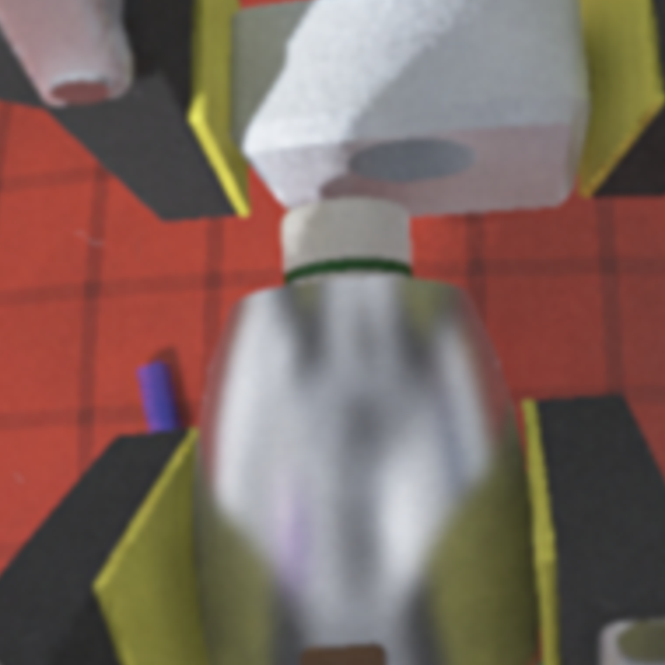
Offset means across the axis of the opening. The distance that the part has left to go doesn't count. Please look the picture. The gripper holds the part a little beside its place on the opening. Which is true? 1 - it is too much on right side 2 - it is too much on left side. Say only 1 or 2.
2
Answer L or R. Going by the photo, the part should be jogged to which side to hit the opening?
R
